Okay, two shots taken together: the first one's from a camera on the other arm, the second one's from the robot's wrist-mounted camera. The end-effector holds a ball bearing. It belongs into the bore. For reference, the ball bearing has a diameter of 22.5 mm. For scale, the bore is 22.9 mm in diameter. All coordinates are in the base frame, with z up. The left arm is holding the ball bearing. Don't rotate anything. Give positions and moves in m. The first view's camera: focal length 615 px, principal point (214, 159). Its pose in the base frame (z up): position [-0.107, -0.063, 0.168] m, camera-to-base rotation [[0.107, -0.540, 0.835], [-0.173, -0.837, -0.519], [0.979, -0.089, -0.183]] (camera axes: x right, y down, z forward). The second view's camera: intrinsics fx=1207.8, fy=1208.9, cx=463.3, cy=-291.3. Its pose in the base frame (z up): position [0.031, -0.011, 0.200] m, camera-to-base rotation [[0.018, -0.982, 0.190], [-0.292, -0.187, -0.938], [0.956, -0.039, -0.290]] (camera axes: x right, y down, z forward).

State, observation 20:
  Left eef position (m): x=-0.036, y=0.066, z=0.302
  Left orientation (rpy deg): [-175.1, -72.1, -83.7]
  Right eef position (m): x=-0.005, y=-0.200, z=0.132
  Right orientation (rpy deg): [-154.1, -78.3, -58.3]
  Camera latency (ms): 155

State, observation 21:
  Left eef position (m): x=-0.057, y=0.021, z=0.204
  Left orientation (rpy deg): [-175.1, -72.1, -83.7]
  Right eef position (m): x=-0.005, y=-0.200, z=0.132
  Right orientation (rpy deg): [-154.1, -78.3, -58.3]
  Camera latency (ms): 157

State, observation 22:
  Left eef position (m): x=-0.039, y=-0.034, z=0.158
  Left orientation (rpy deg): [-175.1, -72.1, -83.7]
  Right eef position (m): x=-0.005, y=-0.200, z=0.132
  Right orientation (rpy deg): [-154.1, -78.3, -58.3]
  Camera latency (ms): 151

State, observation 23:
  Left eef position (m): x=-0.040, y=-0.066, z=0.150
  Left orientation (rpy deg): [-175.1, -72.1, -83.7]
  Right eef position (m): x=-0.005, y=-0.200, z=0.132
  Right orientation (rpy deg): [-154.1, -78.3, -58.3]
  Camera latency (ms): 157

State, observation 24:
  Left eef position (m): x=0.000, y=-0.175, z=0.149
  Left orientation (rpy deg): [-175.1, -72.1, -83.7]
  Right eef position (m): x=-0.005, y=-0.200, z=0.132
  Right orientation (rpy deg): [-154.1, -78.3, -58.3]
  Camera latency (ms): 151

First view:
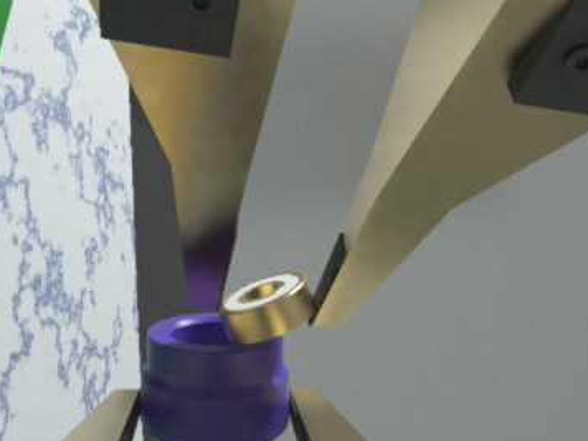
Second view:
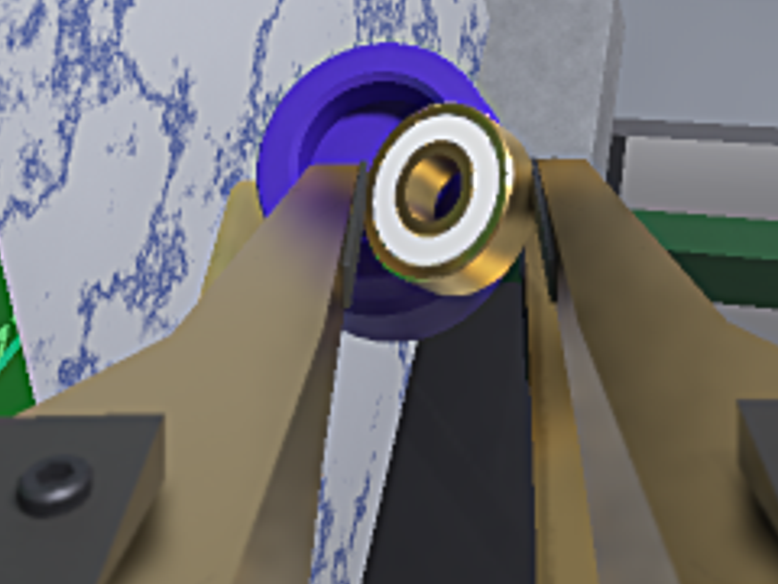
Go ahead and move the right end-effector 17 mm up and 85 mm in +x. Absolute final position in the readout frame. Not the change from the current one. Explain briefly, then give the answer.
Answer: Now at x=-0.005, y=-0.200, z=0.132
Move by x=0.085, y=0.000, z=0.017
x: -0.005 + 0.085 = 0.080
y: -0.200 + 0.000 = -0.200
z: 0.132 + 0.017 = 0.149
So: x=0.080, y=-0.200, z=0.149
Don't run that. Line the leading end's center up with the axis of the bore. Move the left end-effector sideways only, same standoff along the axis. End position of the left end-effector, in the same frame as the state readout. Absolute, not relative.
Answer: x=0.007, y=-0.178, z=0.134
